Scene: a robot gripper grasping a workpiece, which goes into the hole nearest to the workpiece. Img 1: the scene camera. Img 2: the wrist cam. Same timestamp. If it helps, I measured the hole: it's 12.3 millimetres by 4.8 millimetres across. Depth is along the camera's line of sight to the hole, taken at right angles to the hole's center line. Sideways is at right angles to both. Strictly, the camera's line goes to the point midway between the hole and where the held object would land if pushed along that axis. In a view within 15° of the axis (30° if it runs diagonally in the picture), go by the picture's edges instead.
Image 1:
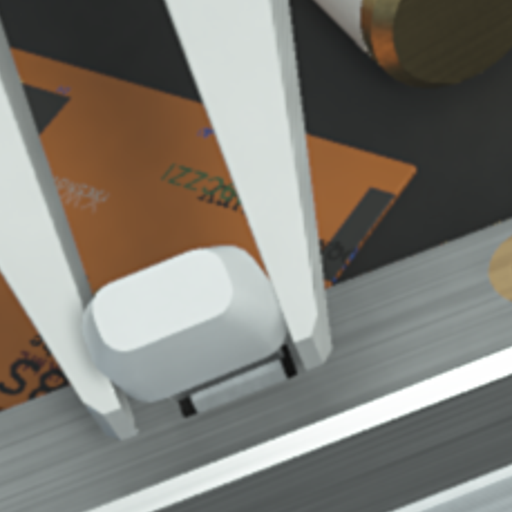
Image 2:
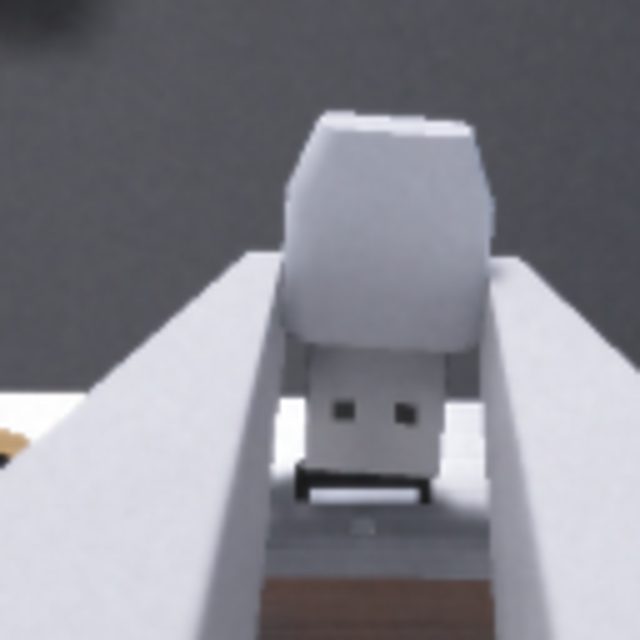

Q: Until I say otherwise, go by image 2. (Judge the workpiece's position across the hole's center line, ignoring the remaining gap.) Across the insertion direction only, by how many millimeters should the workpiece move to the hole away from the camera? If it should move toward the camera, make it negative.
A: +0.6 mm
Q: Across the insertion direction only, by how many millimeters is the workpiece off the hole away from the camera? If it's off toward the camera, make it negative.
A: -0.6 mm
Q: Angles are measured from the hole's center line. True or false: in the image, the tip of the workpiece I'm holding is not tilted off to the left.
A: False
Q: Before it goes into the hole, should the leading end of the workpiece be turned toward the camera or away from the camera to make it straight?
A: away
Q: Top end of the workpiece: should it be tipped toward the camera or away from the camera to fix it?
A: toward
